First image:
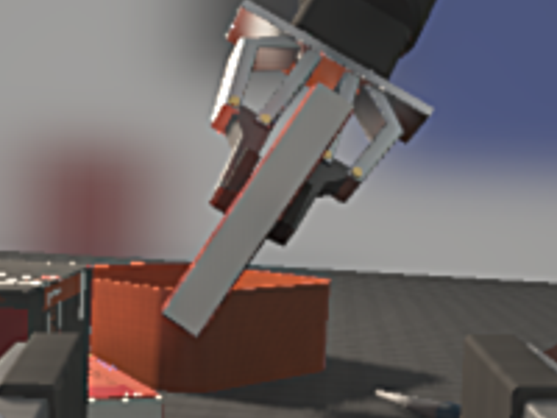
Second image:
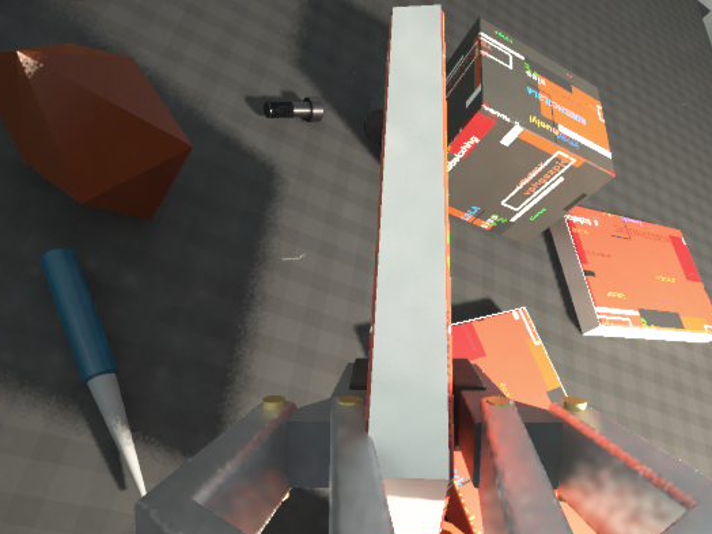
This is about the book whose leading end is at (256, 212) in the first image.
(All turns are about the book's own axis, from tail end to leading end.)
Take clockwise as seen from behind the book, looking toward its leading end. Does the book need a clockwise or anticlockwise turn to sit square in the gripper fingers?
Clockwise

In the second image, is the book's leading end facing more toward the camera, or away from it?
Away

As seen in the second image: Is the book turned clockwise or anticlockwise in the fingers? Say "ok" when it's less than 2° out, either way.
Anticlockwise

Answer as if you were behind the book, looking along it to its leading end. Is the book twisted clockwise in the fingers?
No
